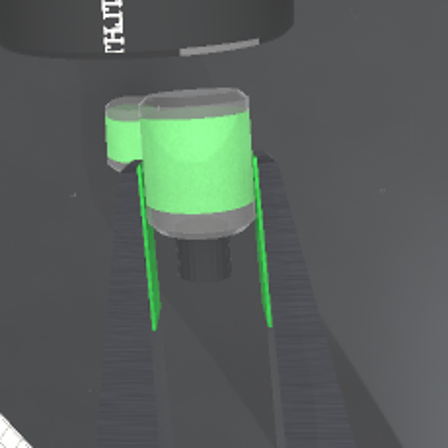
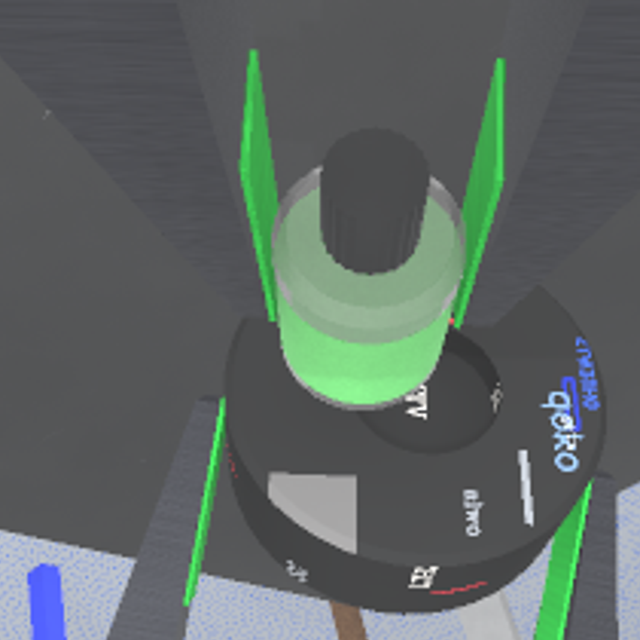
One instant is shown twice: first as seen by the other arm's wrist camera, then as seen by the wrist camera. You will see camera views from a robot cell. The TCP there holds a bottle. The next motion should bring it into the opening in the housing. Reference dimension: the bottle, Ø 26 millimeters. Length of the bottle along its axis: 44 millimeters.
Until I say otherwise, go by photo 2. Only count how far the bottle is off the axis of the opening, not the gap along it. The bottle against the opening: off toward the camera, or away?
toward the camera
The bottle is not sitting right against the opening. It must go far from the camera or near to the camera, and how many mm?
Far from the camera, by 3.7 mm.
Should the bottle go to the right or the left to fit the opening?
It should go to the right.
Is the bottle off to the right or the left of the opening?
It's off to the left.
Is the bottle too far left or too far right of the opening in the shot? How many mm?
Left, 12.4 mm
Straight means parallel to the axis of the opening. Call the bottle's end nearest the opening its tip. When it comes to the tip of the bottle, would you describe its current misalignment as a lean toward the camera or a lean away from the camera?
Away
